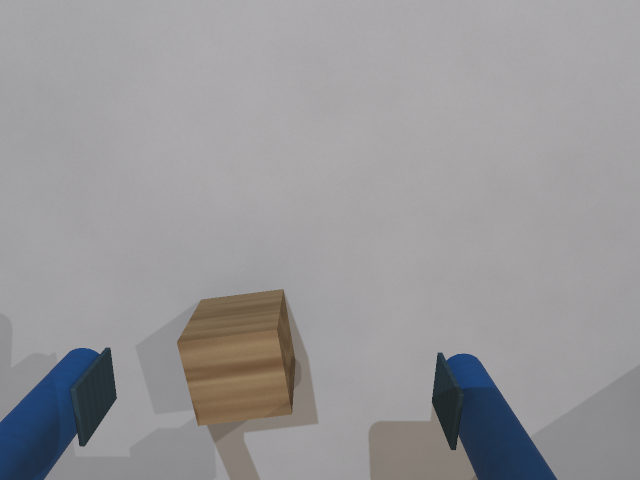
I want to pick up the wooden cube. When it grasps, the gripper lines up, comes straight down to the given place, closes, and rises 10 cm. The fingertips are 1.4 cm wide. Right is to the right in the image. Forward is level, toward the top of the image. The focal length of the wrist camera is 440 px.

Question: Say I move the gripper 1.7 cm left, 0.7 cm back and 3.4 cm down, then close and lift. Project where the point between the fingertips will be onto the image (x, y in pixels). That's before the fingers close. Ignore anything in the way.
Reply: (231, 332)

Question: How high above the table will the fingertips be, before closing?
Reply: 2.2 cm

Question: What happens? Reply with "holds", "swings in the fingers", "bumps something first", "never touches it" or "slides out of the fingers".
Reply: holds
